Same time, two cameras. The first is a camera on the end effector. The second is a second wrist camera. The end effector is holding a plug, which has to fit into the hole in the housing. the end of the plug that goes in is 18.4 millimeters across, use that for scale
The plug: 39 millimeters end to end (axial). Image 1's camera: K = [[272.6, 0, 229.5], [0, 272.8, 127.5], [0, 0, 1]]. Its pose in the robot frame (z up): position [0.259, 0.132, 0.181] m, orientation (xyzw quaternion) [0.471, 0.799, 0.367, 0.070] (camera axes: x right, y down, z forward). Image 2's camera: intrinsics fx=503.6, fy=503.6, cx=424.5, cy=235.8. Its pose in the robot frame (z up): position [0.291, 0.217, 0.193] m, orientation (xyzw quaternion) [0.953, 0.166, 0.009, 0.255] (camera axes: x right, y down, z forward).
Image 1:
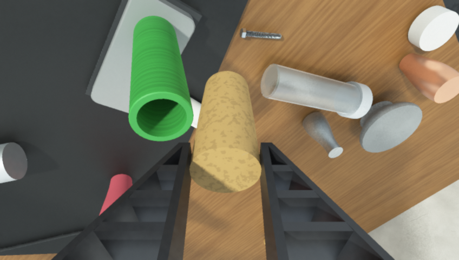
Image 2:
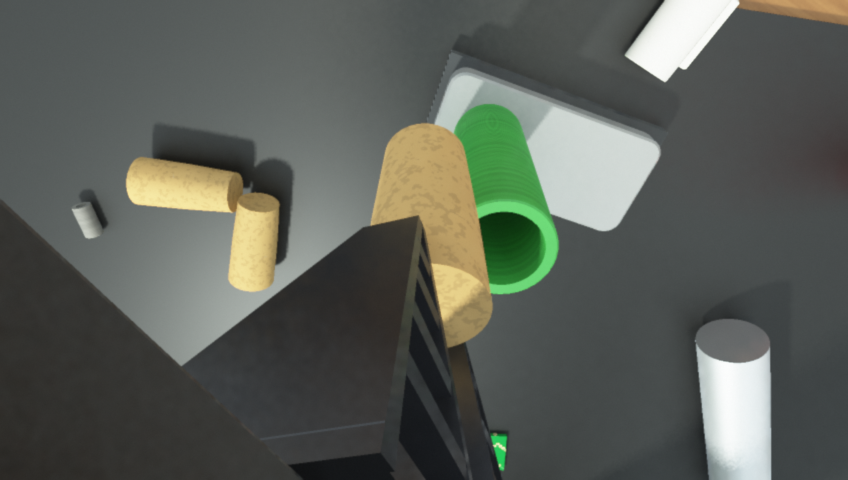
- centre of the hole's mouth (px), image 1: (162, 118)
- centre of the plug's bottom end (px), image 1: (226, 90)
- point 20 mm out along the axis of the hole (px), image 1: (165, 155)
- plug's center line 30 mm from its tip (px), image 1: (225, 147)
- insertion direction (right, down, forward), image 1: [-0.23, -0.65, 0.72]
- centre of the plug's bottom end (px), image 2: (425, 159)
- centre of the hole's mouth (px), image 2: (502, 249)
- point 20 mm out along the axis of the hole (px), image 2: (509, 303)
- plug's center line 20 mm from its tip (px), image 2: (425, 223)
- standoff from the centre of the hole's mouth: 0.2 cm
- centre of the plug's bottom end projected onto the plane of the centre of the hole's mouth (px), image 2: (425, 155)
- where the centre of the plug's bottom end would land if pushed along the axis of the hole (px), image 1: (225, 87)
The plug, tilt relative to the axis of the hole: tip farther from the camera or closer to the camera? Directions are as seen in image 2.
closer
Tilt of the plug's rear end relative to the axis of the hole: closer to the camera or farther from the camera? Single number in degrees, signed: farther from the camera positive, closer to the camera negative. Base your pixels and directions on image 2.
13
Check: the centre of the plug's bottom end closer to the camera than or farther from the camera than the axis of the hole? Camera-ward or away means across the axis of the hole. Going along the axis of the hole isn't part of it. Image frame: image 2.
closer
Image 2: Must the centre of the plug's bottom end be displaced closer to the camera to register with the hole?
no
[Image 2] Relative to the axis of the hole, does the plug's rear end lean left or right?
right
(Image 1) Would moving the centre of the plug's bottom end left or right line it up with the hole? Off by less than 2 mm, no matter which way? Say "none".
left
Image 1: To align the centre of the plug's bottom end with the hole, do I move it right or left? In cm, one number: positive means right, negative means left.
-2.7
